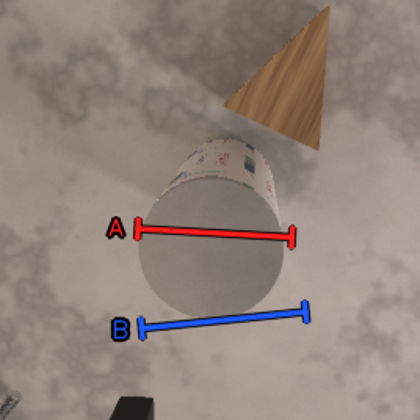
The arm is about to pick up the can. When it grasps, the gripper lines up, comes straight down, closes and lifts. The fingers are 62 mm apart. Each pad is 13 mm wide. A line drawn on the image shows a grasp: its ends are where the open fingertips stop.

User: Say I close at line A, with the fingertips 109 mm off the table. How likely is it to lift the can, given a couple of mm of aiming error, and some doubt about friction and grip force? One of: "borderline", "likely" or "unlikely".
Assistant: likely
